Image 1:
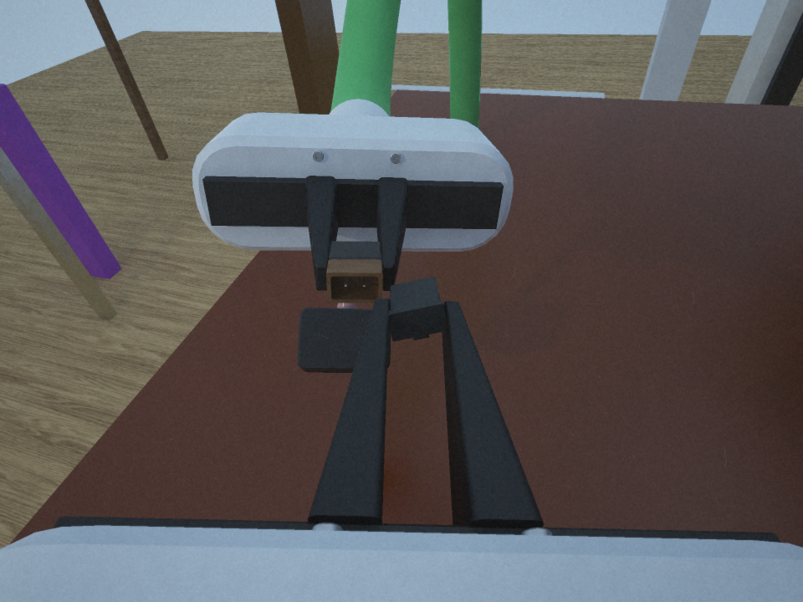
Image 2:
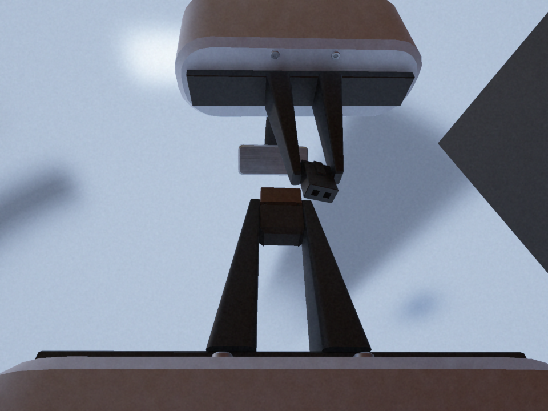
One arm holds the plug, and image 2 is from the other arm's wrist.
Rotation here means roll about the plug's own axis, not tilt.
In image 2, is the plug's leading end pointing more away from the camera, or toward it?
toward
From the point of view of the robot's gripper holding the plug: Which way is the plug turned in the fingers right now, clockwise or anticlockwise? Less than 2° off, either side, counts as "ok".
anticlockwise
